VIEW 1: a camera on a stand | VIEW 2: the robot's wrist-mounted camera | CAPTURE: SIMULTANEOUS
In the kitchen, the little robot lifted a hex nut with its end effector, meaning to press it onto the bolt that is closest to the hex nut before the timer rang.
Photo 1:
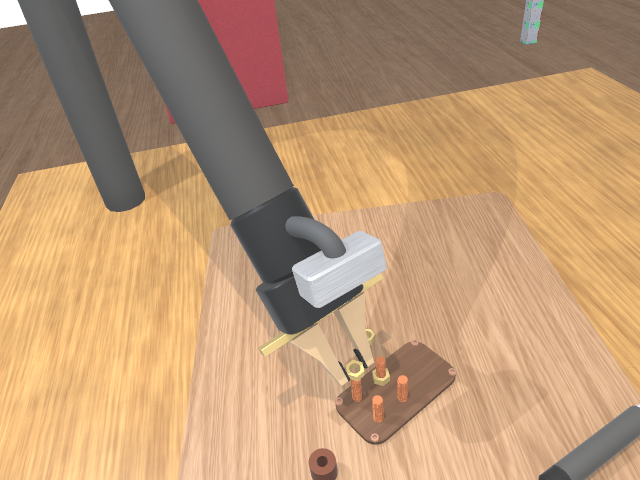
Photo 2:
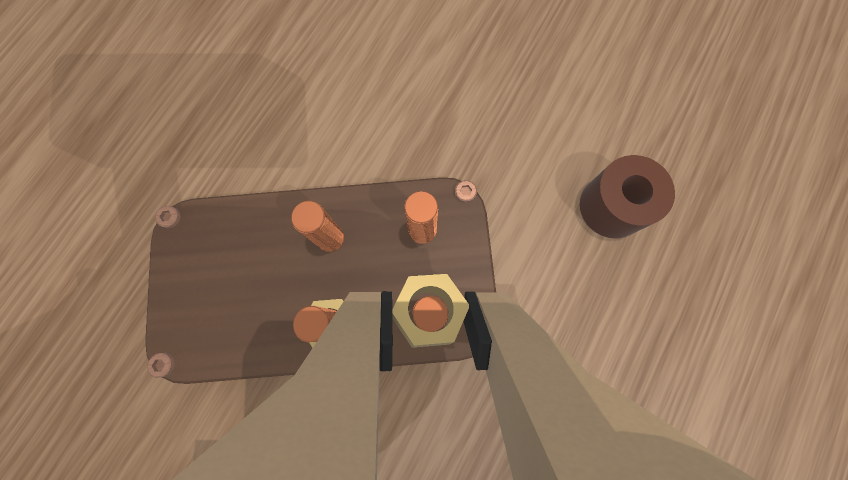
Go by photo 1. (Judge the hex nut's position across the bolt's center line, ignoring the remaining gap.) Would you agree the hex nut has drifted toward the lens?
No

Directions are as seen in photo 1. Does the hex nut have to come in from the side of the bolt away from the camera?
Yes

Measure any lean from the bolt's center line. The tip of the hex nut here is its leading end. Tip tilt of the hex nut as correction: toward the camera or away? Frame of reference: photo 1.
As correction, the tip should be tilted 8° toward the camera.

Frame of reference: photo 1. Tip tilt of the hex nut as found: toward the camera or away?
As found, the tip is tilted 8° away from the camera.

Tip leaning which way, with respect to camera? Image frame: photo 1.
Away from the camera.
